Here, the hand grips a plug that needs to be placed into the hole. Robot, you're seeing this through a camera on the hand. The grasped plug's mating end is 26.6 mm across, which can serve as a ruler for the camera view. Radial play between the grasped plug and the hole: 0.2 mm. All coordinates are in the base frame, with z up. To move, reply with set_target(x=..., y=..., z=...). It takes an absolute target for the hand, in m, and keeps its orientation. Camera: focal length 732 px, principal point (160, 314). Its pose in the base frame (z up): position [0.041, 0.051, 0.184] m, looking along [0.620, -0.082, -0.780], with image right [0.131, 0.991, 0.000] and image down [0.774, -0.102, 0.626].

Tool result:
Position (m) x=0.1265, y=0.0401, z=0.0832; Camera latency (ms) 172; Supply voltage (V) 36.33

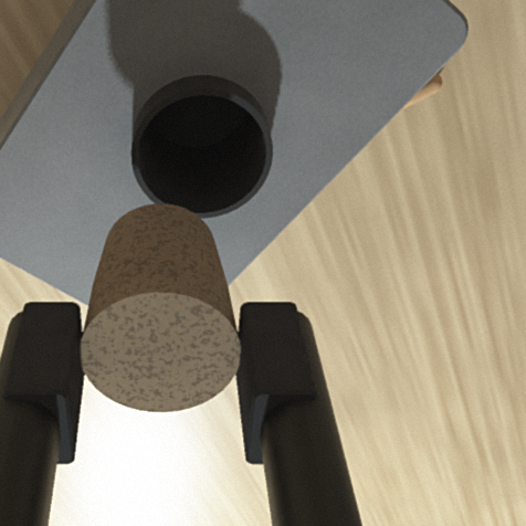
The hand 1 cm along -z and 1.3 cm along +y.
set_target(x=0.1265, y=0.0531, z=0.0732)
